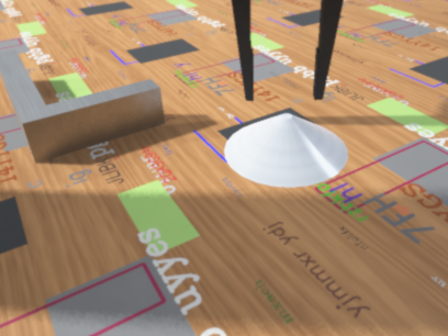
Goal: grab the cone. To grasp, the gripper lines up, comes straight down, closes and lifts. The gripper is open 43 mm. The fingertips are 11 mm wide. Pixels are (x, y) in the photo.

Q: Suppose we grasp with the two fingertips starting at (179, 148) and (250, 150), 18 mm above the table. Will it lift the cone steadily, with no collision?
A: No.
